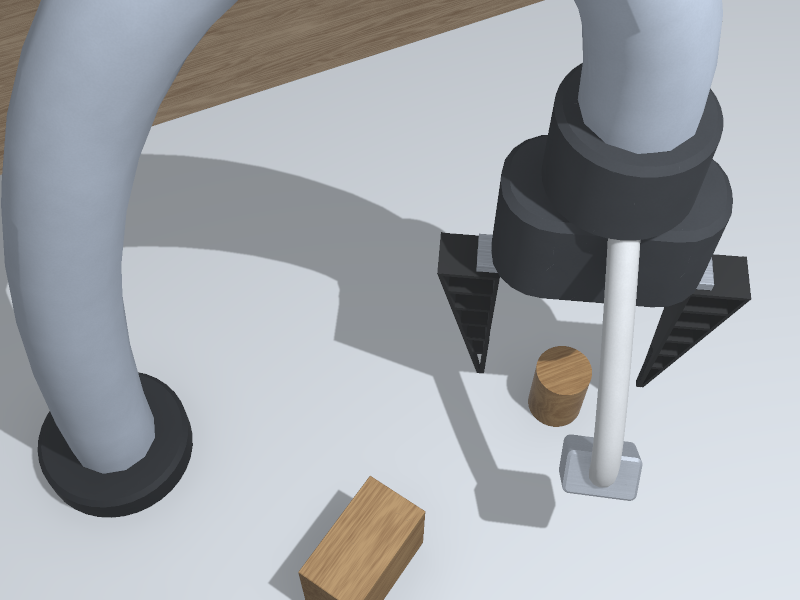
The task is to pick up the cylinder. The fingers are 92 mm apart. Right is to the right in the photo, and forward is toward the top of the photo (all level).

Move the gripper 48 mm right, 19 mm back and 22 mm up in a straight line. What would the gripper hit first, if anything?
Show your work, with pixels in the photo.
Path of the gripper's tip: [559, 377] to [650, 387]
Height above the table: 35 mm to 57 mm
Nothing is in the way.
Answer: Nothing
